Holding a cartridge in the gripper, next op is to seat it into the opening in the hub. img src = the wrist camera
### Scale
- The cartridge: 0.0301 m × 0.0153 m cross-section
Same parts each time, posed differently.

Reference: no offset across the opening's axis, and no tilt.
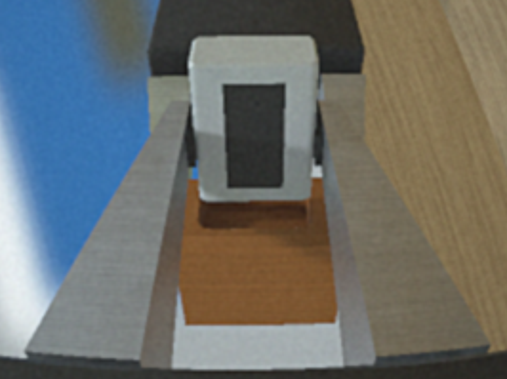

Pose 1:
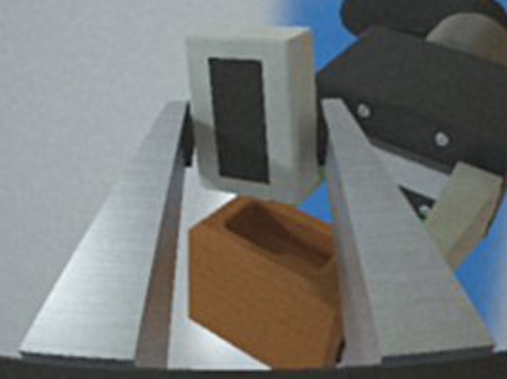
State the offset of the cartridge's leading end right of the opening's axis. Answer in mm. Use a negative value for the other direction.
-8.4
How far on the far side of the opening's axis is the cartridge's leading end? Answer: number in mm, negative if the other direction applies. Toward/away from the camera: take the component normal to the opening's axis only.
+2.5
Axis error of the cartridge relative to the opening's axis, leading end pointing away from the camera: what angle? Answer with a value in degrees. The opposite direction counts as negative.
-7
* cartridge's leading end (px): (258, 185)
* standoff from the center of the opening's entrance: 13.8 mm

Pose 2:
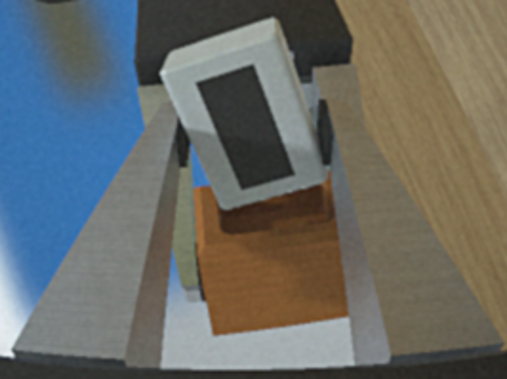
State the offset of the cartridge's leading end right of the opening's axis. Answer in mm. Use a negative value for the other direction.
0.0
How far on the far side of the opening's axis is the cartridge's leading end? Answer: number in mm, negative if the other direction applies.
0.0
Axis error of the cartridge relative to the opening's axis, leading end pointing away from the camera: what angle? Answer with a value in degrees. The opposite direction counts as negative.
-9
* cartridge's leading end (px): (274, 182)
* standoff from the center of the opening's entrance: 9.2 mm

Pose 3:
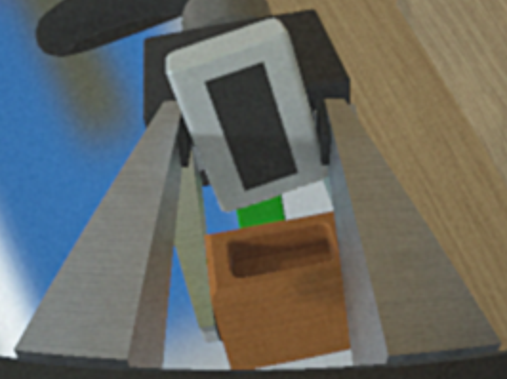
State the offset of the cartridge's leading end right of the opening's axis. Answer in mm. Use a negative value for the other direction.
-0.1
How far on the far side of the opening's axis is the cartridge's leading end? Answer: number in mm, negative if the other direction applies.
0.0
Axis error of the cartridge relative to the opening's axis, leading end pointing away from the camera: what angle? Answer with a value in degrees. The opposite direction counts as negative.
-5
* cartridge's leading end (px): (271, 183)
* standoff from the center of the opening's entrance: 25.7 mm

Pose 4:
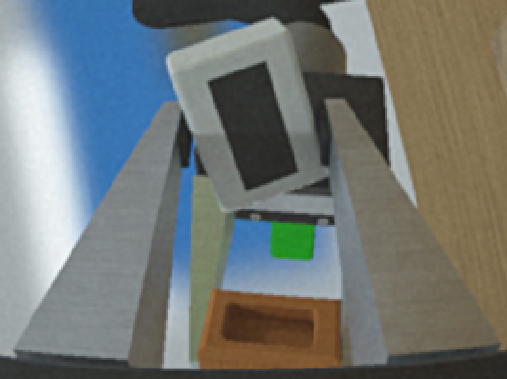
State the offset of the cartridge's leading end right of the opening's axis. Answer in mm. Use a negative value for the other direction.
-0.1
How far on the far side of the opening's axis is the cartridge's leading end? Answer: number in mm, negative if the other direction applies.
+2.5
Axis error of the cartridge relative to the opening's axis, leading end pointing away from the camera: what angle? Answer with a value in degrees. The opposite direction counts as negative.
-7
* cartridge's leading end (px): (271, 183)
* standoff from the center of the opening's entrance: 63.6 mm

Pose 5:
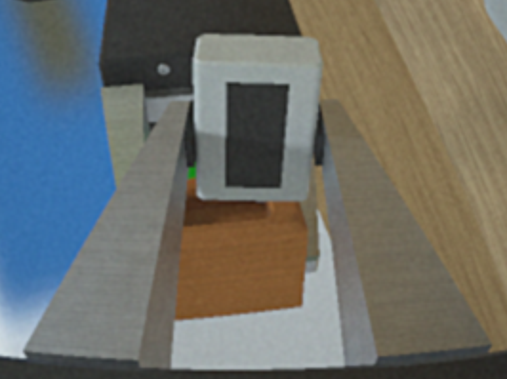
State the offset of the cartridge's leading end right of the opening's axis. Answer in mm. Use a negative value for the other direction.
+10.2
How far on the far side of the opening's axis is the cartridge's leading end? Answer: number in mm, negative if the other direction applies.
-8.9
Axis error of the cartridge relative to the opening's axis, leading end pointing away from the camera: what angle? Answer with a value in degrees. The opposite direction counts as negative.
0
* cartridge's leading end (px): (252, 183)
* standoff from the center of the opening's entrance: 15.0 mm

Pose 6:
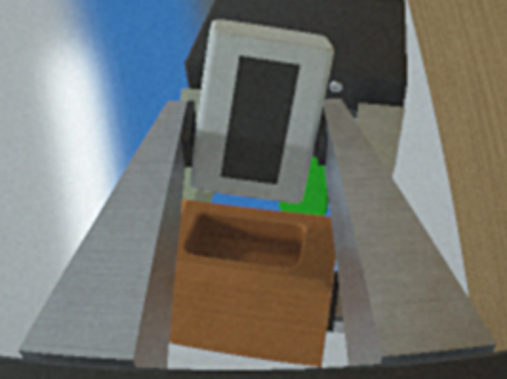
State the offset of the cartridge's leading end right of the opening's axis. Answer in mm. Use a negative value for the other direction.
+0.7
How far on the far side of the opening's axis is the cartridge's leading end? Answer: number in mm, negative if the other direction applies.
+5.9
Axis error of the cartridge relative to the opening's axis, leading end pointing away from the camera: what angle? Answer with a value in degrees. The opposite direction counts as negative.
-14
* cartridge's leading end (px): (245, 184)
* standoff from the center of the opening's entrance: 14.7 mm

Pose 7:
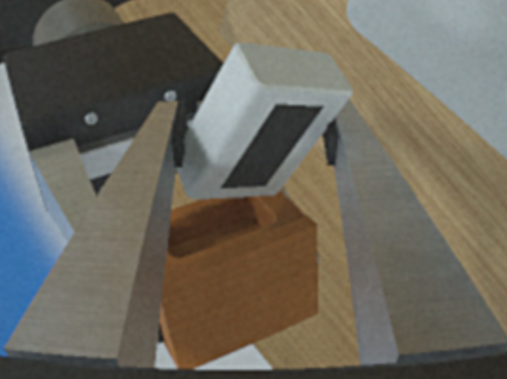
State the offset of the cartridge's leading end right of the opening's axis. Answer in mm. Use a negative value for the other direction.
+4.8
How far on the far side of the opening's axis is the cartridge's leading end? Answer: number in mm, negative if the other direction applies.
+6.0
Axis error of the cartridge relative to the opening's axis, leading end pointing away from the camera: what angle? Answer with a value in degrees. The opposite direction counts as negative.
+18
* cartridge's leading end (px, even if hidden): (225, 176)
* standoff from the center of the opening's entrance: 11.2 mm
